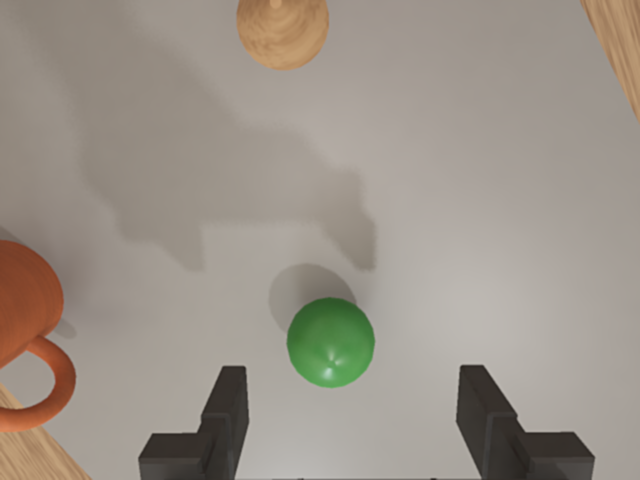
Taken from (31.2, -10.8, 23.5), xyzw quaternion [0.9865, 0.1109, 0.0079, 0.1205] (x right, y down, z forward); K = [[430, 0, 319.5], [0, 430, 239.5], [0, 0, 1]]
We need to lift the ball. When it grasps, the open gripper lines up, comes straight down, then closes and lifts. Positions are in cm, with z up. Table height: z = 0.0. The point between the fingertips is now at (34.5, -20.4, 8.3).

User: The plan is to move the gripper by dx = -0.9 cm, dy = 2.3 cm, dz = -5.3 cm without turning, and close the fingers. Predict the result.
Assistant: A finger catches its edge, and pushes it aside.

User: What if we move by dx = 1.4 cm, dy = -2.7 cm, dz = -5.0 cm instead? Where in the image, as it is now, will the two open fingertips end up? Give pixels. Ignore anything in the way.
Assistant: (282, 388) and (440, 387)

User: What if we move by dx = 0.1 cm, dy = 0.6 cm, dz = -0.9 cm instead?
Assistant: (257, 370) and (457, 369)

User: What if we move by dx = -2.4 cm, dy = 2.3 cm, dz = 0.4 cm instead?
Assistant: (194, 336) and (416, 335)

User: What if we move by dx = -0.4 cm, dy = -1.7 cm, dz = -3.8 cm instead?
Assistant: (247, 377) and (416, 376)

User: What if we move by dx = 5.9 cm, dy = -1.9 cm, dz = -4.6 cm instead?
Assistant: (369, 396) and (530, 396)

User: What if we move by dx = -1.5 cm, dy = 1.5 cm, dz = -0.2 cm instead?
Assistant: (219, 351) and (431, 350)

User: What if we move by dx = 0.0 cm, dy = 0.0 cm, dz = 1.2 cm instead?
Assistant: (242, 413) and (466, 412)
